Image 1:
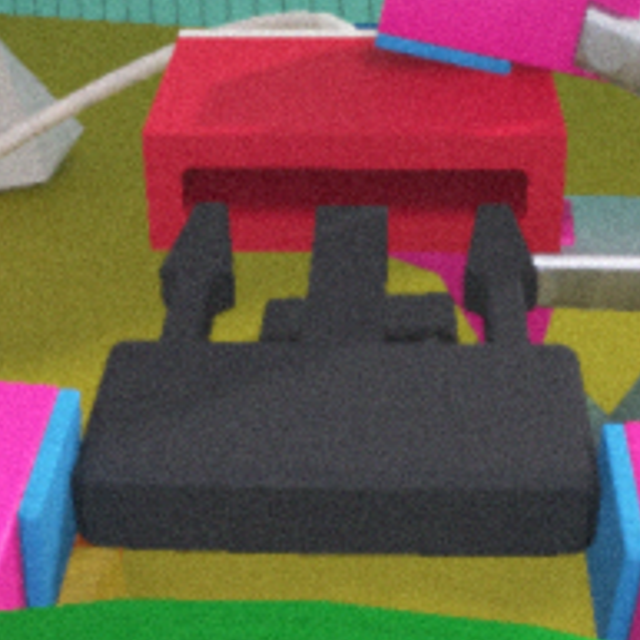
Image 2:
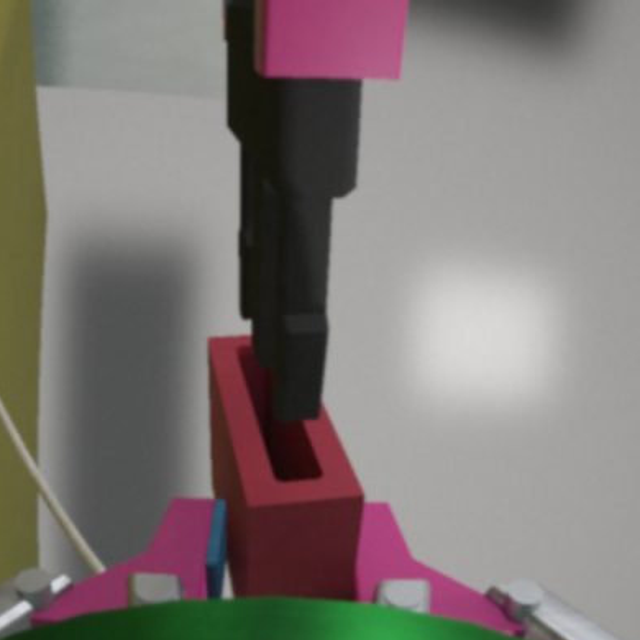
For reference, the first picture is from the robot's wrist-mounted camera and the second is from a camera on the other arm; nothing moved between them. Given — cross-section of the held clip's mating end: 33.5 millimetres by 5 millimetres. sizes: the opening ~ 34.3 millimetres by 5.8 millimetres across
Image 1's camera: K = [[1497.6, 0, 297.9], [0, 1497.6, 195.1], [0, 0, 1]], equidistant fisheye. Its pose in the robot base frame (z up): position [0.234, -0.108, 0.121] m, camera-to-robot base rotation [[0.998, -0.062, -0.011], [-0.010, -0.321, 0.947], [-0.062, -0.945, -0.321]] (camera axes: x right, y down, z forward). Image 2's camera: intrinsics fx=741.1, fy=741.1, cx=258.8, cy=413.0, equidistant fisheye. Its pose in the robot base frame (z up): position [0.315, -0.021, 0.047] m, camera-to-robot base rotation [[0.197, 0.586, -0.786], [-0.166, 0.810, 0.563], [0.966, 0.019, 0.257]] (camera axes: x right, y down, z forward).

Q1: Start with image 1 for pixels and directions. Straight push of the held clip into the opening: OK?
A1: Yes. It's lined up and straight, so guide it straight in.
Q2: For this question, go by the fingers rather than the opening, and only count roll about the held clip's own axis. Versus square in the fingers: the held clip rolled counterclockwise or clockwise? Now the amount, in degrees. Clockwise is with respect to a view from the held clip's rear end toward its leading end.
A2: counterclockwise, 4 deg
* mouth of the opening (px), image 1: [354, 194]
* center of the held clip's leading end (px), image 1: [352, 226]
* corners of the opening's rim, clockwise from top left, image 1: [180, 167], [528, 169], [526, 221], [183, 219]
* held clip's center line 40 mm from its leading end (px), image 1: [335, 487]
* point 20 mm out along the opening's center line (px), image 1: [347, 298]
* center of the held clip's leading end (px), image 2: [274, 357]
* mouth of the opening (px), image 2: [273, 402]
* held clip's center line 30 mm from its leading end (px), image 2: [280, 121]
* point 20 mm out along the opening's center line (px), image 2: [277, 259]
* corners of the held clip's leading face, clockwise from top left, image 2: [238, 311], [272, 309], [321, 419], [277, 422]
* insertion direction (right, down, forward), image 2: [-0.01, 0.85, 0.53]
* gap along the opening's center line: 6.7 mm
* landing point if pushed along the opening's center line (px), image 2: [273, 402]
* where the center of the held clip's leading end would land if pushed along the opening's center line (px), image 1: [354, 194]
